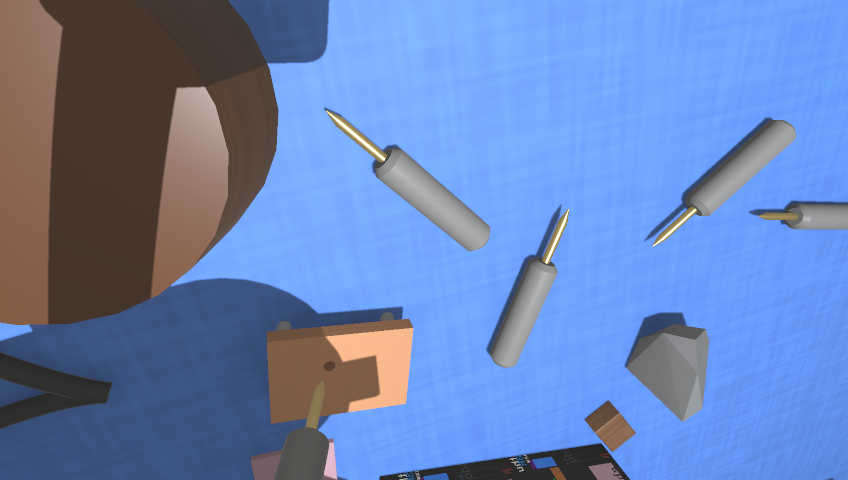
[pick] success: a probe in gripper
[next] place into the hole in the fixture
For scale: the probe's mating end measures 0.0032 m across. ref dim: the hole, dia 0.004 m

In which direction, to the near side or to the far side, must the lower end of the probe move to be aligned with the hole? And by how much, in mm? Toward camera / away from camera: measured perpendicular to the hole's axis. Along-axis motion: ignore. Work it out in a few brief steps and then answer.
Leading end at [322, 380], hole at [329, 366]
Gap along the axis ≈ 10.4 mm
Pushed straight in, it lands at [319, 359]
Its miss has a component of 9.0 px to the near side
Scale that way ≈ 2.39 px/mm
Offset = 9.0 / 2.39 = 3.8 mm
So: far side, 3.8 mm
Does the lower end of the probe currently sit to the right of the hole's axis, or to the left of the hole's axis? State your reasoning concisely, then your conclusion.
Leading end at [322, 380], hole at [329, 366]
Gap along the axis ≈ 10.4 mm
Pushed straight in, it lands at [319, 359]
Its miss has a component of 9.1 px left
Scale that way ≈ 3.1 px/mm
Offset = 9.1 / 3.1 = 2.9 mm
So: left
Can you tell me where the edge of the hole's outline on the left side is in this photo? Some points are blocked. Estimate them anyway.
[323, 367]
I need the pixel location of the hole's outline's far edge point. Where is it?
[330, 370]
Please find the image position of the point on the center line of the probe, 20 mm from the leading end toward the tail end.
[310, 432]
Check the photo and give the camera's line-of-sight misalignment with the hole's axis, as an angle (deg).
40°
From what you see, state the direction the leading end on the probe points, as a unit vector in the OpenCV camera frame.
[-0.02, -0.42, 0.91]
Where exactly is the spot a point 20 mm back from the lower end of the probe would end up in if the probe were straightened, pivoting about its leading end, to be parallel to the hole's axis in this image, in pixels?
[330, 429]
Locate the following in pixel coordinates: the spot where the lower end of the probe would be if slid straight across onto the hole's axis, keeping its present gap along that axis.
[333, 387]
